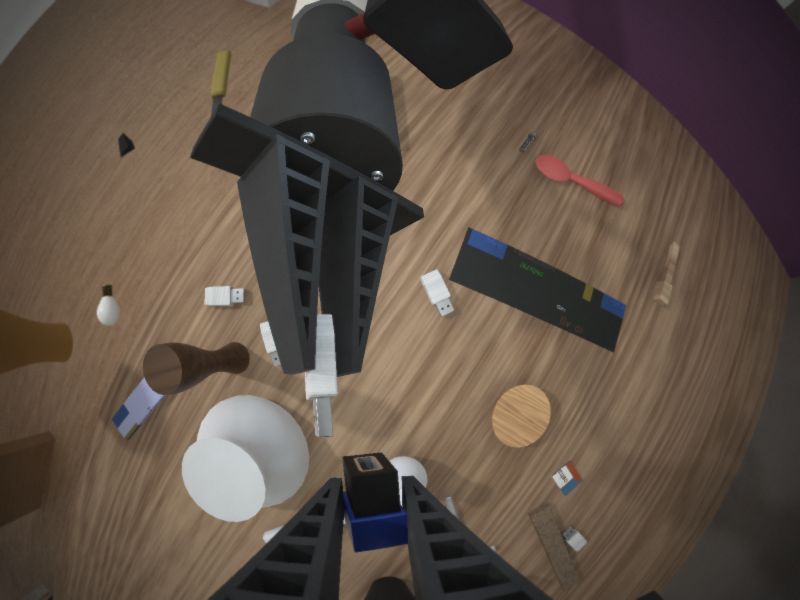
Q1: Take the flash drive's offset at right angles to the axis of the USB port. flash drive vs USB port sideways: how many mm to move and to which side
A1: 12.5 mm, right
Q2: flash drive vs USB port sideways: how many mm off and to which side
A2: 12.5 mm, left
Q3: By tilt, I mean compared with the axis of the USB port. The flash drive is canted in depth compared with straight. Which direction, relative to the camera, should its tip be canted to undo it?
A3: Away from the camera
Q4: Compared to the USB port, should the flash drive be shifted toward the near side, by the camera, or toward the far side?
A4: Toward the near side, 5.7 mm.
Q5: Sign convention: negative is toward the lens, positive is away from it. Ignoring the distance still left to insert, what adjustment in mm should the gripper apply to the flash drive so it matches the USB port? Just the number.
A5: -5.7
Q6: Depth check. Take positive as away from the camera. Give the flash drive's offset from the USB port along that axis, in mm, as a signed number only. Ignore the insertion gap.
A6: +5.7
